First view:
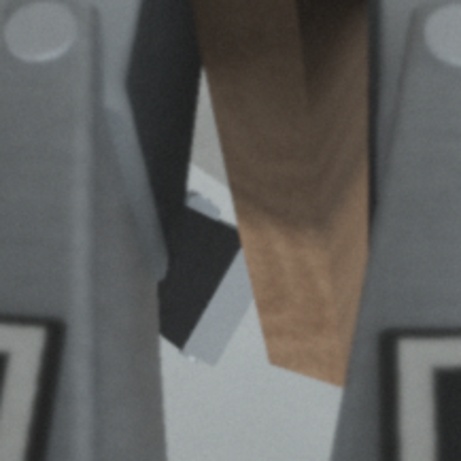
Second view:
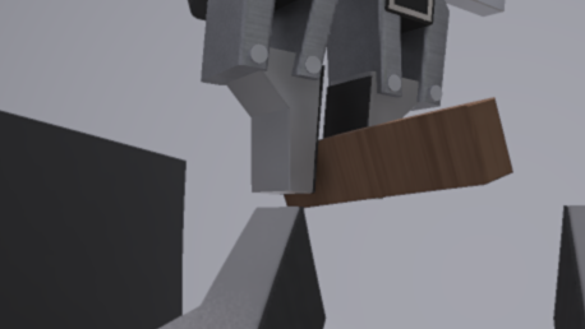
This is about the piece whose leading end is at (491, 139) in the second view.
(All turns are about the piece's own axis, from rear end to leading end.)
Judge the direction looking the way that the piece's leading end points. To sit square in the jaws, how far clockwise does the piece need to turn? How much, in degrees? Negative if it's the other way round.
-22
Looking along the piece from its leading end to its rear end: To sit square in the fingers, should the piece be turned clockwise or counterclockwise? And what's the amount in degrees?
22° clockwise
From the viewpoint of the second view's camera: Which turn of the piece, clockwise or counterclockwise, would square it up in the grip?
clockwise
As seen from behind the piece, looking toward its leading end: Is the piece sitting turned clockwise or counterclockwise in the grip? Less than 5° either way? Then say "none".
clockwise
